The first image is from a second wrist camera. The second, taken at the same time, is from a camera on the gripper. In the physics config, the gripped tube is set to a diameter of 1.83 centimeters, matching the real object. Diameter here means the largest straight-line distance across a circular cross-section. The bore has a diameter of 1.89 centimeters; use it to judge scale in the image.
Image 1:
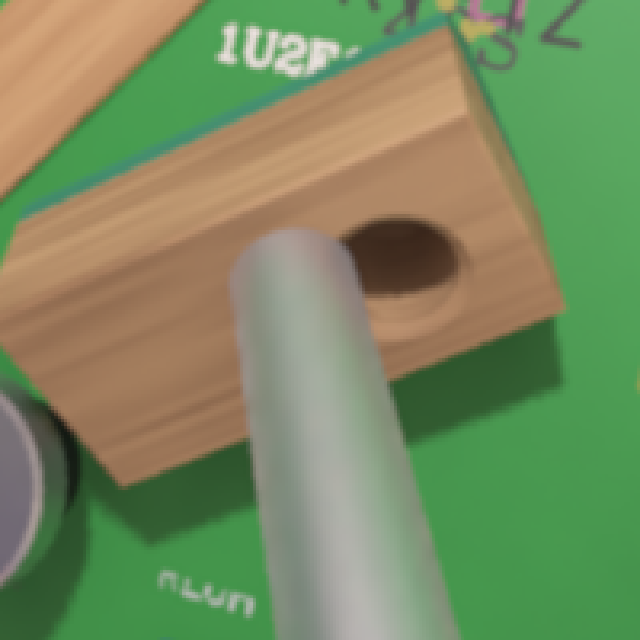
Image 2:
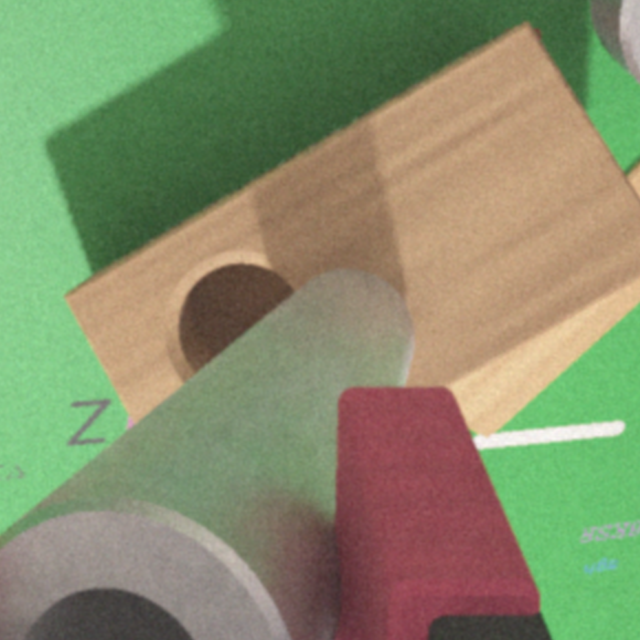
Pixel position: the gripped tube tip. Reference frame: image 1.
[292, 281]
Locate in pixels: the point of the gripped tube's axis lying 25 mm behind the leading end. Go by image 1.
[316, 396]
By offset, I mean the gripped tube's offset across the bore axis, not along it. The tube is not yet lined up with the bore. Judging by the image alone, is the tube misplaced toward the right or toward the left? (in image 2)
Toward the right
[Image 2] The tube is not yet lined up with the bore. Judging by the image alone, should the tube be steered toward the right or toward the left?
Toward the left
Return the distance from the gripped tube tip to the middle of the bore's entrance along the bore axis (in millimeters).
1.4
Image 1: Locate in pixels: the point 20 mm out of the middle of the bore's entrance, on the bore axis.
[405, 366]
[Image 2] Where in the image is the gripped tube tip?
[349, 334]
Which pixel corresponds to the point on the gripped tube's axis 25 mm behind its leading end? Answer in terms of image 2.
[330, 363]
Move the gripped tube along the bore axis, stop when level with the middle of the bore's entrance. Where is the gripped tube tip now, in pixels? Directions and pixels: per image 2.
[348, 332]
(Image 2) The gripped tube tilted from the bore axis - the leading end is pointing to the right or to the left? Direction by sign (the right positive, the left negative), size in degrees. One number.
8
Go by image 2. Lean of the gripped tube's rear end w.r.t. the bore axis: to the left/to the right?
left
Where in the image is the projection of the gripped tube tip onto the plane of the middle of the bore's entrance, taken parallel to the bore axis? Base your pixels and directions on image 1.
[293, 275]
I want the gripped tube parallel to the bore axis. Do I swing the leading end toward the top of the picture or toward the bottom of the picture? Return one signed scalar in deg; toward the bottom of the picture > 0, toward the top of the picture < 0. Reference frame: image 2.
-1
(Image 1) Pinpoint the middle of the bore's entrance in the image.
[396, 280]
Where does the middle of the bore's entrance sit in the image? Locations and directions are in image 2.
[242, 330]
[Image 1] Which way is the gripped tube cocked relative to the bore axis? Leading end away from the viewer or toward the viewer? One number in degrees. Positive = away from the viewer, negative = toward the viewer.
-1
